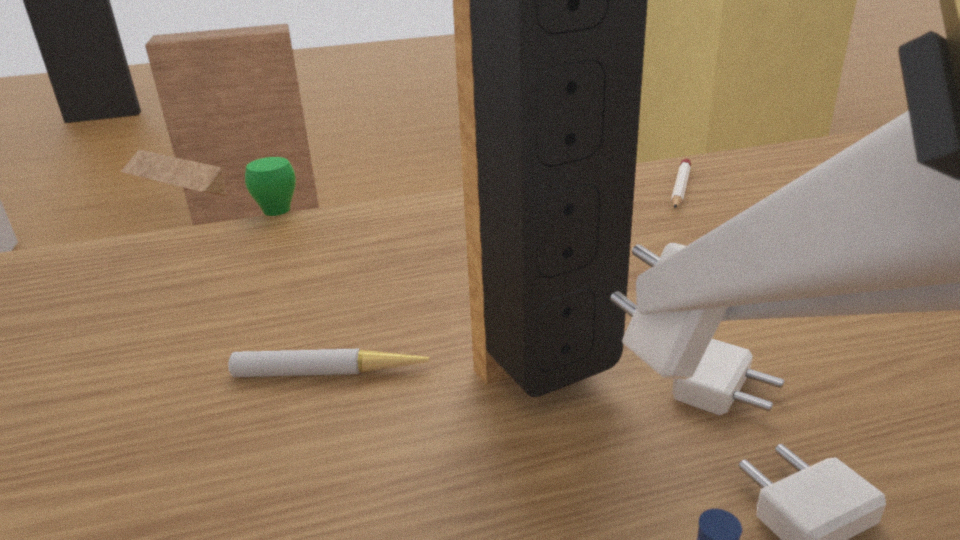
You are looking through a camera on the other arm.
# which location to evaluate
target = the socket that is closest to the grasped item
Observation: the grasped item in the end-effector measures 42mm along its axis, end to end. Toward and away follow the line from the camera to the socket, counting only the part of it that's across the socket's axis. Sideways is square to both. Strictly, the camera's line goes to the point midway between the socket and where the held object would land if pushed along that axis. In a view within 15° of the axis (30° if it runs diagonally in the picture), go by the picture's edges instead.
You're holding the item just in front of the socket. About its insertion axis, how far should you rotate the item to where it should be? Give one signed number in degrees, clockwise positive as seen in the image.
-24.6°
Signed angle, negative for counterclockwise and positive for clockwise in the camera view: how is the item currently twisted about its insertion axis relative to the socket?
24.6°
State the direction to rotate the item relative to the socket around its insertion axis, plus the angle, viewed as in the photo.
counterclockwise, 24.6°
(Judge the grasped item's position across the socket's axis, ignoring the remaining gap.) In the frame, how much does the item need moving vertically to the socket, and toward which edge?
1 mm, toward the top edge
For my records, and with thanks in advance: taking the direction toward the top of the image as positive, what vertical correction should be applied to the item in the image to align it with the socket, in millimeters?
+1 mm
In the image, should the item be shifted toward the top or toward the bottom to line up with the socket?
Toward the top
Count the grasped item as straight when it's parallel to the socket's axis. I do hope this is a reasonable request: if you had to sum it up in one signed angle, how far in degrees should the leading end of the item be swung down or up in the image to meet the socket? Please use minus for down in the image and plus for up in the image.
-1.8°
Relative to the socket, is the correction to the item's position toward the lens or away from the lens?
Toward the lens
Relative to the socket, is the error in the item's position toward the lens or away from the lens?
Away from the lens
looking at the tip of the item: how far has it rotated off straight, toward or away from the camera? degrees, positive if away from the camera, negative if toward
+1.9°
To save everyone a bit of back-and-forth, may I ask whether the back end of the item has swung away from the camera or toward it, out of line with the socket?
Toward
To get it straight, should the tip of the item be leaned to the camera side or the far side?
Lean it 1.9° to the camera side.
